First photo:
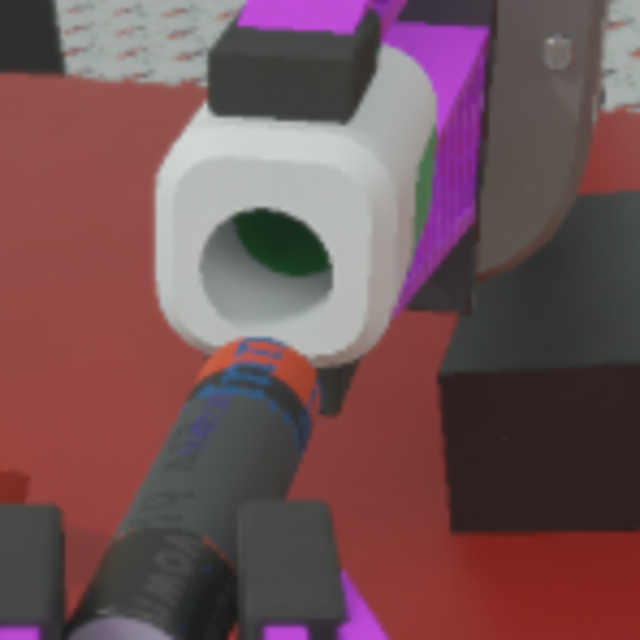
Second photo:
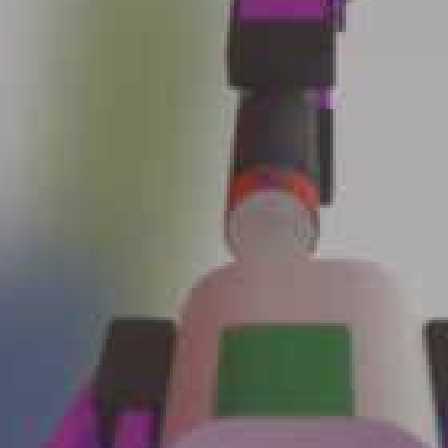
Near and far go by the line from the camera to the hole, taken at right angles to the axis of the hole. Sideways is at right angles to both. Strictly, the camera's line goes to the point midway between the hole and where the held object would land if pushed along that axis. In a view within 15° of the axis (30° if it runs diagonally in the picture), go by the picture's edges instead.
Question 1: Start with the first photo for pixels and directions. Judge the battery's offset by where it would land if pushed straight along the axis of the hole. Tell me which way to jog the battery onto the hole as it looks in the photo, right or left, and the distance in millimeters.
Left, 4.3 millimeters
